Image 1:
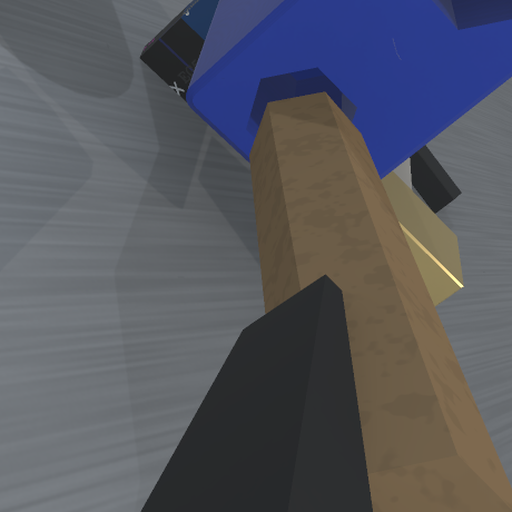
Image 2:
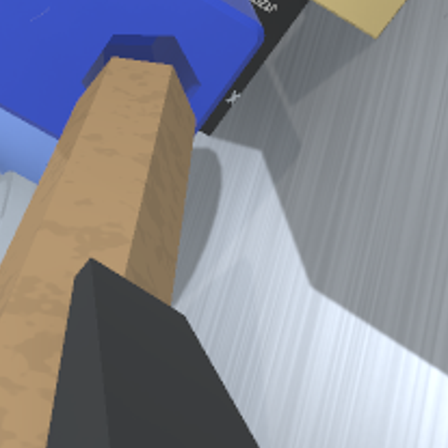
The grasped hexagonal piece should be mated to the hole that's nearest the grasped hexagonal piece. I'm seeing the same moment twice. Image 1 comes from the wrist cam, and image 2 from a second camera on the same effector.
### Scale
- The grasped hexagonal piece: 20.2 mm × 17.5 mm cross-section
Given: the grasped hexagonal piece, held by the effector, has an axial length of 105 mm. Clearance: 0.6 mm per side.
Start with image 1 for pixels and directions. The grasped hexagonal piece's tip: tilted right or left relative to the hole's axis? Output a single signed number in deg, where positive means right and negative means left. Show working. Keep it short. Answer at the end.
Tip at [305, 144]
50 mm back along its center line: [336, 265]
If it were straight, that would be at [289, 308]
The difference has a component of 42.4 px right
At about 7.47 px/mm, that's 42.4 / 7.47 = 5.7 mm
Its rear end leans asin(5.7 / 50) = 7° that way, so its tip points left
Answer: -7

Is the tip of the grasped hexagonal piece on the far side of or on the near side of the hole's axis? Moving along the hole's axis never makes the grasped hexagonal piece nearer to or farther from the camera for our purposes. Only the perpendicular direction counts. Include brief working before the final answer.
Image 1: tip at [305, 144], hole at [301, 118]
Image 2: tip at [136, 110], hole at [141, 83]
Let g be the gap along the axis, d the offset away from image 1's camera, and s the offset to the right in image 1
s ≈ 1.3 mm
In image 1 it looks 4.4 mm out along the axis: 0.42 g + 0.91 d - 0.01 s = 4.4
In image 2 it looks -1.5 mm across the axis (right is positive): 1.0 d = -1.5
Solving: g = 13.8 mm, d = -1.5 mm
Answer: near side

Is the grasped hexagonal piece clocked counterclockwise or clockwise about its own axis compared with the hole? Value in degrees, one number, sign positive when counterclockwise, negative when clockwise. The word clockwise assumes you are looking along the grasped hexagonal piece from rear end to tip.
-4

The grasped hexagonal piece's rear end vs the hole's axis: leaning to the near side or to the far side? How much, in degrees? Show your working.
Tip at [305, 144]
50 mm back along its center line: [336, 265]
If it were straight, that would be at [289, 308]
The difference has a component of 43.8 px to the near side
At about 6.16 px/mm, that's 43.8 / 6.16 = 7.1 mm
Its rear end leans asin(7.1 / 50) = 8° that way, so its tip points to the far side
Answer: near side, 8°
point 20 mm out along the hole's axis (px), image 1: [295, 167]
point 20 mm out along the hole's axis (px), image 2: [148, 132]
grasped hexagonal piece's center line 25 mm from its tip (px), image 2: [119, 167]
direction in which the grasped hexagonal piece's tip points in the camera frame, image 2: [0.16, -0.22, 0.96]
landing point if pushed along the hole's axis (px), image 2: [131, 78]
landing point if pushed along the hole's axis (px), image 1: [308, 112]

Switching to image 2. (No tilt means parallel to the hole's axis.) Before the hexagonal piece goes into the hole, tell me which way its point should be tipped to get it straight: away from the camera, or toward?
Toward

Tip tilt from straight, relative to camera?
7° away from the camera.
